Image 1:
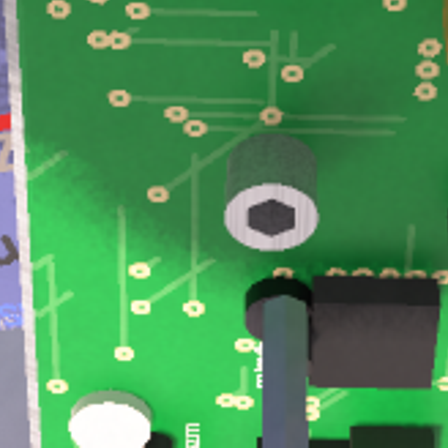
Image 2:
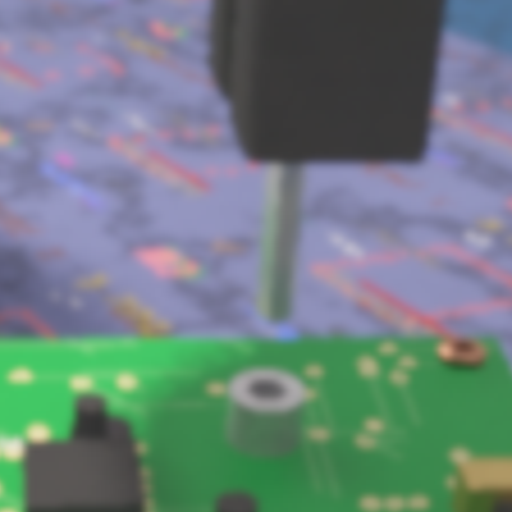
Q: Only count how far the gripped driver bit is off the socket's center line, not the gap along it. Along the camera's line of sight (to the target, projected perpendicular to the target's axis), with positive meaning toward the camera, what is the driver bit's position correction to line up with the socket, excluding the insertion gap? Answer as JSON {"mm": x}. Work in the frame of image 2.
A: {"mm": -1.0}
